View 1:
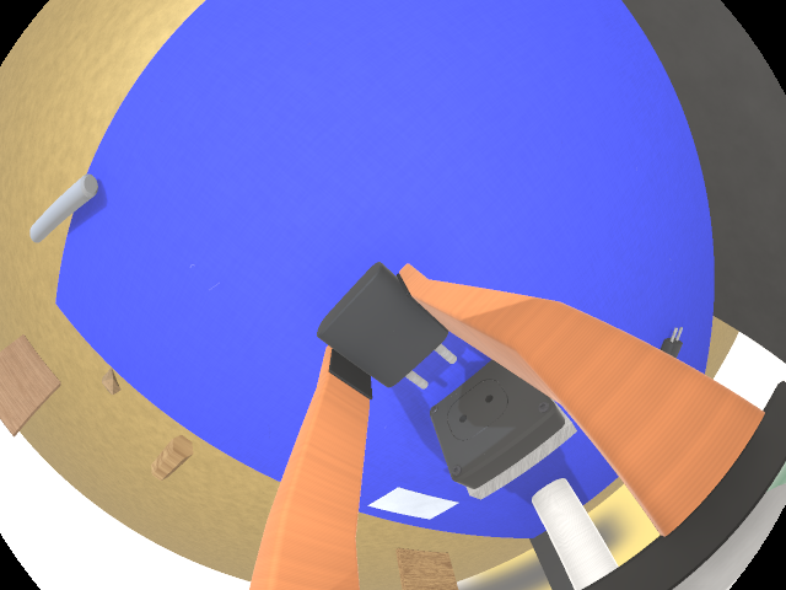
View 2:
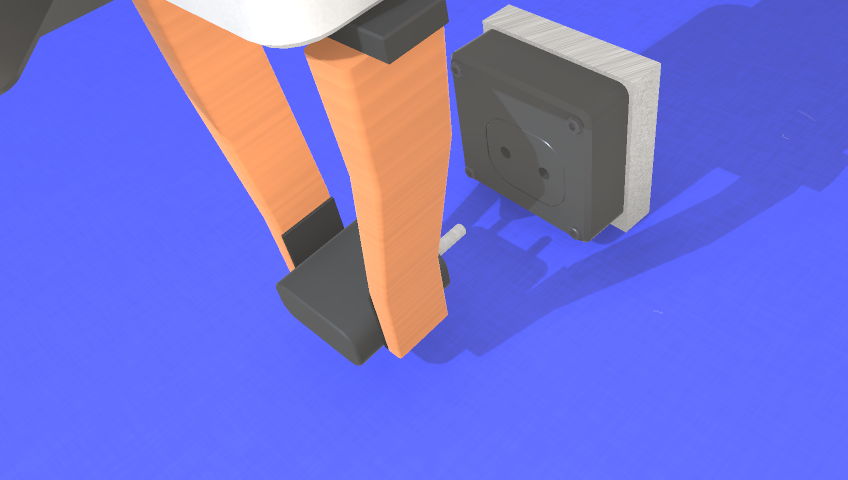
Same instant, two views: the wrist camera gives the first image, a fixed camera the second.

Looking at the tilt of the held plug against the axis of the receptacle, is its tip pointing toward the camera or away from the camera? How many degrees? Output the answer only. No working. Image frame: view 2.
Away, 1°
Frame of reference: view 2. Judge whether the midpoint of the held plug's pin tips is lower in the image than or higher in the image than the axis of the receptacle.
Higher
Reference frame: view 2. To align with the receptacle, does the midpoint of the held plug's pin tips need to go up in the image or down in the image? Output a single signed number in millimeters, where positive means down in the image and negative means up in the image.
2.1
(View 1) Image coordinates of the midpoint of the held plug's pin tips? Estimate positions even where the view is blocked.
x=439, y=373
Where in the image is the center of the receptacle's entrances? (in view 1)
x=476, y=408
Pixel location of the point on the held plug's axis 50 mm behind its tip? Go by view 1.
x=361, y=311
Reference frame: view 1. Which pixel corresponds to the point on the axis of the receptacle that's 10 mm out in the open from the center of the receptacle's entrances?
x=467, y=401
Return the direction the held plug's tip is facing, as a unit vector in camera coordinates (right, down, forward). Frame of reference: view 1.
[0.72, 0.62, 0.30]
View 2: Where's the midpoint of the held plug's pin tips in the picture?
x=442, y=216
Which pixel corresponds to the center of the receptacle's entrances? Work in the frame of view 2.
x=524, y=162
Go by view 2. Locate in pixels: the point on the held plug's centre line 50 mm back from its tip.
x=335, y=308
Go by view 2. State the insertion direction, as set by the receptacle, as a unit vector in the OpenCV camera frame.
[0.73, -0.55, 0.41]
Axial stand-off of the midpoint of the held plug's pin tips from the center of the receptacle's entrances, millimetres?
39.7 mm
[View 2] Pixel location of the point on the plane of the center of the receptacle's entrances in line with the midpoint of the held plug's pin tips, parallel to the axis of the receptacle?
x=520, y=158
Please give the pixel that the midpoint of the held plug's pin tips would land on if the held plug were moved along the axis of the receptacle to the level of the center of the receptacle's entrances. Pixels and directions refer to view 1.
x=479, y=408
